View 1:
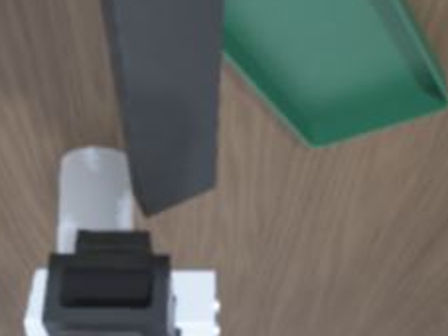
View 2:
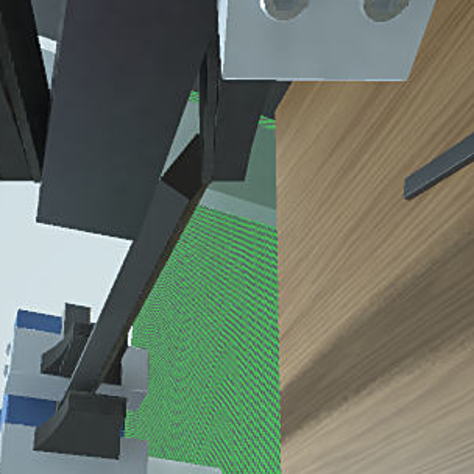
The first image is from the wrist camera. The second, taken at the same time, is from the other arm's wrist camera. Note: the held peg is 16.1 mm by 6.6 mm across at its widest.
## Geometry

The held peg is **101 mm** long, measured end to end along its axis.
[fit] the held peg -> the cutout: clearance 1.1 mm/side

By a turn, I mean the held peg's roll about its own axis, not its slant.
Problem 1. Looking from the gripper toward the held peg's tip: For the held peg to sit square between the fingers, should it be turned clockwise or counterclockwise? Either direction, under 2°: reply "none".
clockwise
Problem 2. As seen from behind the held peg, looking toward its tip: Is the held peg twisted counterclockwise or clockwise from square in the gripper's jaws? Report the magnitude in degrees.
counterclockwise, 28°
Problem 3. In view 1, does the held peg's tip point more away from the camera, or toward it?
away
